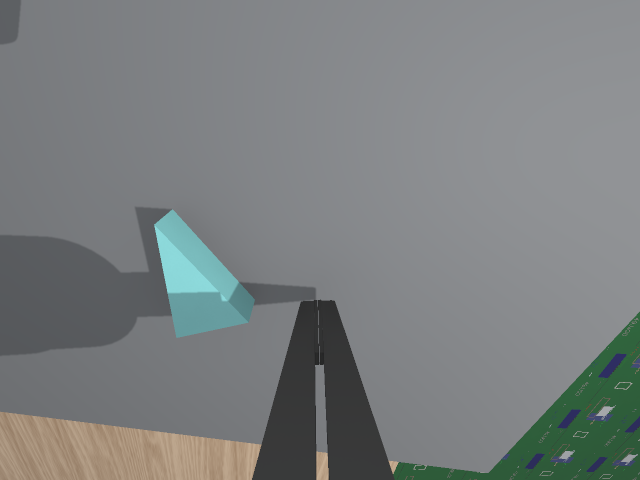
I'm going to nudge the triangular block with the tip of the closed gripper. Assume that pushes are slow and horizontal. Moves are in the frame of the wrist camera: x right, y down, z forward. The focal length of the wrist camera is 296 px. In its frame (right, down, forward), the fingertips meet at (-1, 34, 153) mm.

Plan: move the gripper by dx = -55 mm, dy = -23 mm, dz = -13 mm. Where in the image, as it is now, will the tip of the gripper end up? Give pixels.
(201, 263)

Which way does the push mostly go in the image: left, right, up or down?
left

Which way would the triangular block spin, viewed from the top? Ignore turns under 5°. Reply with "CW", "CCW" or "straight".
CCW
